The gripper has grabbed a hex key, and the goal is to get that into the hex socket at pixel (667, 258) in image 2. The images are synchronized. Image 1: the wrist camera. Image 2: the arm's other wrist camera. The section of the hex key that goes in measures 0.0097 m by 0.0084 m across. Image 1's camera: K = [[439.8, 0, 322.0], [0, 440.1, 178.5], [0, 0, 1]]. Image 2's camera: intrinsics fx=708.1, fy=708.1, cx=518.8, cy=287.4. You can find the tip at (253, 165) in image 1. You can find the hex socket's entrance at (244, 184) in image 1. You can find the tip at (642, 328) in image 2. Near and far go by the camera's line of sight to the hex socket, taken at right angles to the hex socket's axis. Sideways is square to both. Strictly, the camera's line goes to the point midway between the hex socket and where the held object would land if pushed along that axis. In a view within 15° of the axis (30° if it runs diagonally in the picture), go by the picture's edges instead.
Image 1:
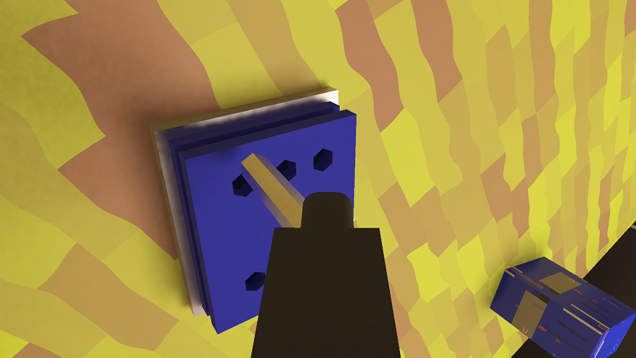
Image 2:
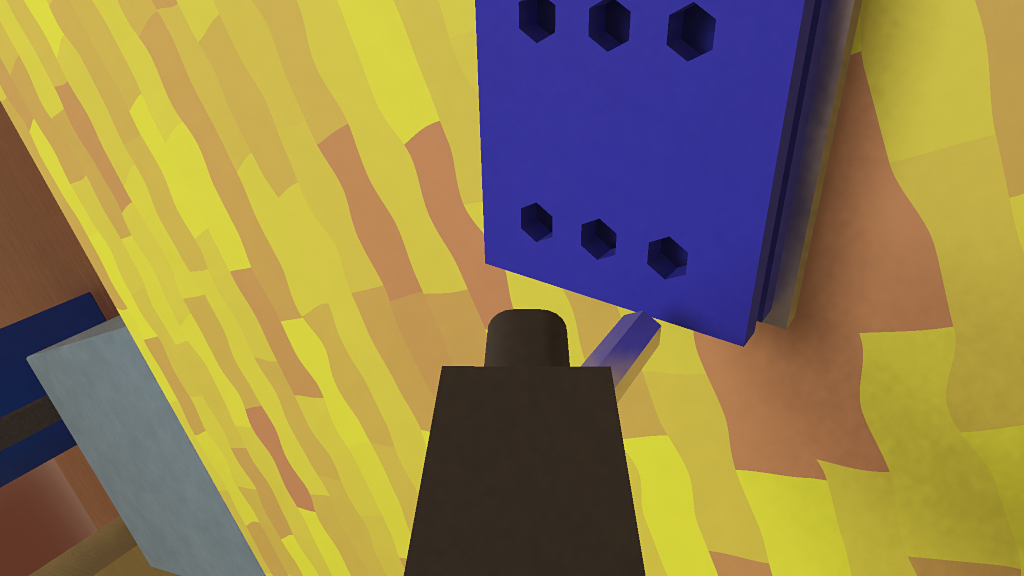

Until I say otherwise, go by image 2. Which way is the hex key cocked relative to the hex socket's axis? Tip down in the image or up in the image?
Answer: up
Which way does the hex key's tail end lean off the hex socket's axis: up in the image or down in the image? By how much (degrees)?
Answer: down, 4°
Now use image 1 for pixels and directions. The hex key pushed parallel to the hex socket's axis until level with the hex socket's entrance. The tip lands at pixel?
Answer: (240, 154)
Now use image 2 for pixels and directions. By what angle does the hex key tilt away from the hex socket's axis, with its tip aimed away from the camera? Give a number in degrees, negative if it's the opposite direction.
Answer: 3
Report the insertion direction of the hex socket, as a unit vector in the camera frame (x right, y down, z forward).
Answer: [0.57, -0.41, 0.71]
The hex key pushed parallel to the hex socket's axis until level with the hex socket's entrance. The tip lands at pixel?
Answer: (662, 308)
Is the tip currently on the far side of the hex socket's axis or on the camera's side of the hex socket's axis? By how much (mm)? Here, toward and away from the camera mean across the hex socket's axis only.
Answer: far side, 10.1 mm
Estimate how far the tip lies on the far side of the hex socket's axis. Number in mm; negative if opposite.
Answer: 10.1
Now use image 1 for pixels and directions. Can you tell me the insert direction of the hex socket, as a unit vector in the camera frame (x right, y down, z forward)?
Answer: [-0.55, -0.41, 0.73]
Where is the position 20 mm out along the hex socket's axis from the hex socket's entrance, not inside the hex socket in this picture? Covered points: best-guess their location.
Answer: (270, 210)
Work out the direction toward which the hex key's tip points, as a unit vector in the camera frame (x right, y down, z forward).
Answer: [-0.48, -0.44, 0.76]
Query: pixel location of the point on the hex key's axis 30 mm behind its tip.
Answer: (292, 210)
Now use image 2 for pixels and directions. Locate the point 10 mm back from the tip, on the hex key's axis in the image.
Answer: (624, 351)
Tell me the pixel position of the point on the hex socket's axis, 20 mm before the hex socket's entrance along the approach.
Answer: (623, 297)
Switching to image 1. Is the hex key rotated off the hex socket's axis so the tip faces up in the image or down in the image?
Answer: up
